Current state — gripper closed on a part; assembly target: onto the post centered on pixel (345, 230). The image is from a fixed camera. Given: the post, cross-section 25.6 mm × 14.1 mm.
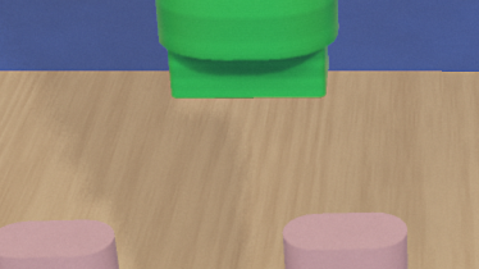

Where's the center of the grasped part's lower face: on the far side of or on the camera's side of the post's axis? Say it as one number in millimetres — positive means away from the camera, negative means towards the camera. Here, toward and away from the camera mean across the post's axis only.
15.8
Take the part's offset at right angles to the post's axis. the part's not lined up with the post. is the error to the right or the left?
to the left
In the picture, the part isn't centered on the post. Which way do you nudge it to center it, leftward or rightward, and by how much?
Rightward, 17.3 mm
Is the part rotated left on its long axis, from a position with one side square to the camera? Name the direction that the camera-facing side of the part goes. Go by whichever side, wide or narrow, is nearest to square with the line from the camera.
Yes
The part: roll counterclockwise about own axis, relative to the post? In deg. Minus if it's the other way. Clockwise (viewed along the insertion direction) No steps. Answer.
-1
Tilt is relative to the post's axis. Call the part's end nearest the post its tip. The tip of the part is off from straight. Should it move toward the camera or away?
away
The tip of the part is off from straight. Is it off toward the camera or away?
toward
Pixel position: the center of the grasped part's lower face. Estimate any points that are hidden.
(251, 81)
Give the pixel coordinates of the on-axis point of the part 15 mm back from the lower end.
(247, 9)
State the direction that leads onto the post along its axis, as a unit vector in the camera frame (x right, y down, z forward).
[0.01, 0.81, 0.58]
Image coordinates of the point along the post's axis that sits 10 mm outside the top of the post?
(343, 188)
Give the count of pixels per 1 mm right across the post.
4.9
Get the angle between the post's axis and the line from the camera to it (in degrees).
58°
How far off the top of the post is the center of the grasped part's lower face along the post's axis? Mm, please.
26.8 mm
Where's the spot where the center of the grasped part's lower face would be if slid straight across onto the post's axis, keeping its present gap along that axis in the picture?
(341, 113)
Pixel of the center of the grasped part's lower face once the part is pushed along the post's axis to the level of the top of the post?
(260, 195)
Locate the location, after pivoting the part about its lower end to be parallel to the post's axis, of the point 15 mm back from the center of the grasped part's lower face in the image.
(246, 11)
